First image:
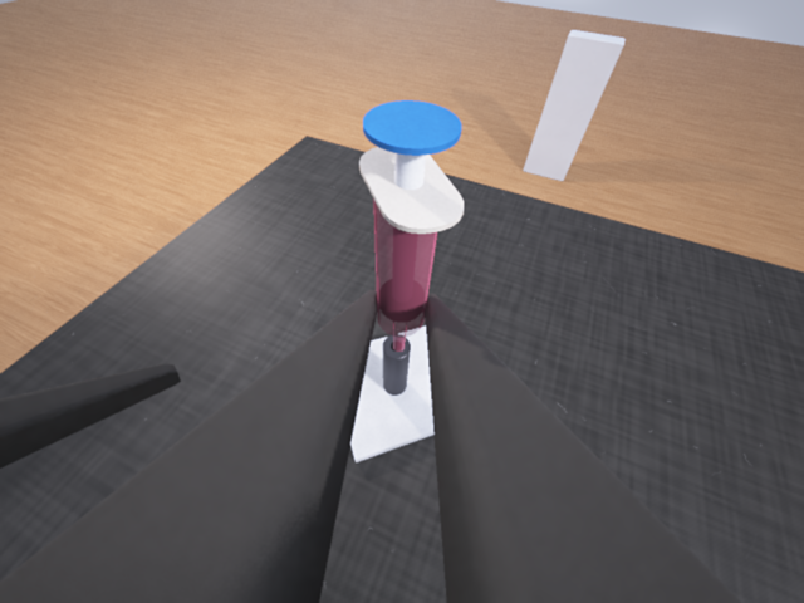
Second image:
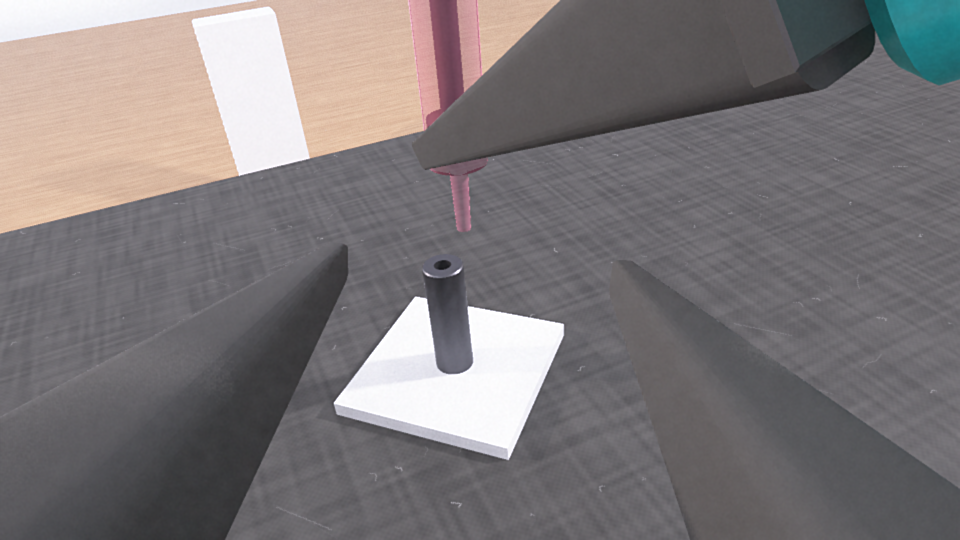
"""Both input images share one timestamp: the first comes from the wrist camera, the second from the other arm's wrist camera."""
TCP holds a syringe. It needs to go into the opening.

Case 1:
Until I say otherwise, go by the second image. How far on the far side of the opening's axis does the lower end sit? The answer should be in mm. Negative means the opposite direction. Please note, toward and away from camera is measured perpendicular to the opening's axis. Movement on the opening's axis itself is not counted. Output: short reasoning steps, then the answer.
The second image: lower end at (463, 228), opening at (442, 264)
The first image: lower end at (398, 347), opening at (396, 346)
Let g be the gap along the axis, d the offset away from the second image's camera, and s the offset to the right in the second image
s ≈ 8.7 mm
In the second image it looks 11.1 mm out along the axis: 0.84 g + 0.55 d - 0.01 s = 11.1
In the first image it looks 1.1 mm across the axis (right is positive): 0.67 d + 0.75 s = 1.1
Solving: g = 18.6 mm, d = -8.1 mm
Answer: -8.1

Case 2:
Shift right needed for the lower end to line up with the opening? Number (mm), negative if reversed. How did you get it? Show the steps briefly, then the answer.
Lower end at (463, 228), opening at (442, 264)
Gap along the axis ≈ 18.8 mm
Pushed straight in, it lands at (468, 275)
Its miss has a component of 24.9 px right
Scale that way ≈ 2.85 px/mm
Offset = 24.9 / 2.85 = 8.7 mm
Answer: -8.7

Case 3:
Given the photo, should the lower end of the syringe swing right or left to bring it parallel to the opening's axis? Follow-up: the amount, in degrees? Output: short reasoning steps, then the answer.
Lower end at (463, 228)
50 mm back along its center line: (450, 78)
If it were straight, that would be at (448, 78)
The difference has a component of 1.4 px right
At about 3.48 px/mm, that's 1.4 / 3.48 = 0.4 mm
Its rear end leans asin(0.4 / 50) = 0° that way
Answer: 0°

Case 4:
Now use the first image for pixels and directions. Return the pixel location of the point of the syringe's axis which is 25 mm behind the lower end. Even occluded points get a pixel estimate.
(400, 315)

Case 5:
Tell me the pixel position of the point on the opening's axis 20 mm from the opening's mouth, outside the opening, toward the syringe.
(397, 324)

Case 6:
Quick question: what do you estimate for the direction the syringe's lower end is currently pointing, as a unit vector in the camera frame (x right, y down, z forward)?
[-0.04, 0.61, 0.79]

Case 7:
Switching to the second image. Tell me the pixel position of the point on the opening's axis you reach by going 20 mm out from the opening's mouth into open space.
(436, 216)

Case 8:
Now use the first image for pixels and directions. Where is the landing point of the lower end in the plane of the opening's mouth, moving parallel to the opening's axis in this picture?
(397, 366)
